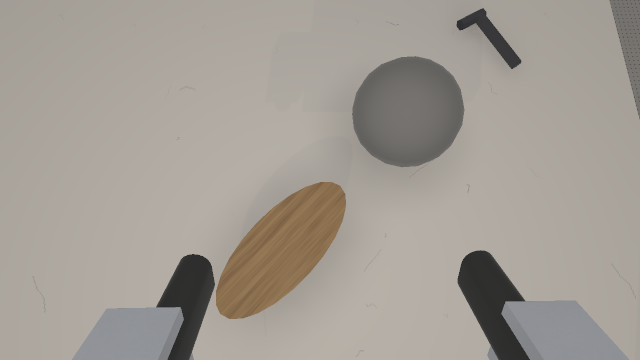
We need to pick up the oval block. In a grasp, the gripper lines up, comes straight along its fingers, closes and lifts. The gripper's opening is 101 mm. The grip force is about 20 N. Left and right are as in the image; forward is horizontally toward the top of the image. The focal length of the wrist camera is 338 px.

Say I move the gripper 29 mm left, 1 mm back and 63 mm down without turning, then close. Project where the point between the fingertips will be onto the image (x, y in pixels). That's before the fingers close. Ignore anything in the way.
[281, 269]

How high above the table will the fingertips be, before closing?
34 mm

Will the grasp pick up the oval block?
No

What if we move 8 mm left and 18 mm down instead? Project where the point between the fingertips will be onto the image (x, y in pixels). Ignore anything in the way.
[316, 269]

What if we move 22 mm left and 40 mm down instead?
[289, 268]
